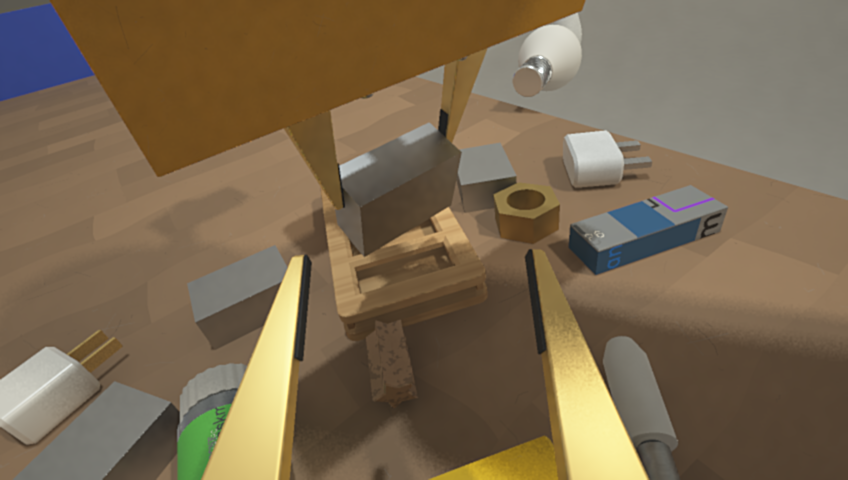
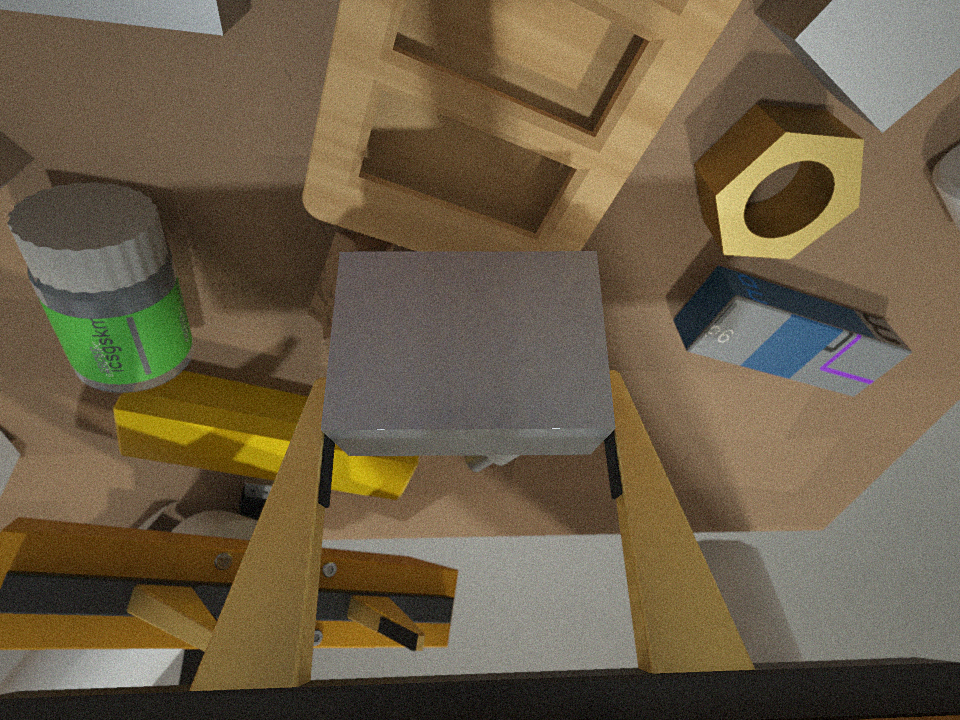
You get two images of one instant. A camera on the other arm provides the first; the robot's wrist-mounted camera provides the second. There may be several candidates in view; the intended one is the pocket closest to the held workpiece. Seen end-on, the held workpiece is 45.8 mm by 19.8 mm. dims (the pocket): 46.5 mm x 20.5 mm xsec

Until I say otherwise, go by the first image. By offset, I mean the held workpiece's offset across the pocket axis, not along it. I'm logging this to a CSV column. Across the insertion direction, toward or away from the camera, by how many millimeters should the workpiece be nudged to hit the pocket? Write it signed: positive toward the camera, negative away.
-5
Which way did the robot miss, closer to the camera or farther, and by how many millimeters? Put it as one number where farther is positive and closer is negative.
-5 mm
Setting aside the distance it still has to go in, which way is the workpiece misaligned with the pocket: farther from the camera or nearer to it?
Nearer
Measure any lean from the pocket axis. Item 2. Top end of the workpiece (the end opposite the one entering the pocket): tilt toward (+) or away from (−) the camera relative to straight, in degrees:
21°
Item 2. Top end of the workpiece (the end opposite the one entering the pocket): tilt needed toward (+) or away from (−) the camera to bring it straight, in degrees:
-21°
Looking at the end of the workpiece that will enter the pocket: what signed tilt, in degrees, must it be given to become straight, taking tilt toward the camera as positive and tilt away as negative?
21°
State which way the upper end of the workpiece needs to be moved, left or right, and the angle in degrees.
Left, 9 degrees
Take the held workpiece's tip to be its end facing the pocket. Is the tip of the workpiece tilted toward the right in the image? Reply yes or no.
no
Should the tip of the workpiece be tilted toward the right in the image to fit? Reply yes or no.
yes
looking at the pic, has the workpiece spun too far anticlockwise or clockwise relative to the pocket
anticlockwise
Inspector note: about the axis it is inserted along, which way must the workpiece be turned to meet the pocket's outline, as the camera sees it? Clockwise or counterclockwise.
clockwise
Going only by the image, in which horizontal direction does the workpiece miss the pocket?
Rightward
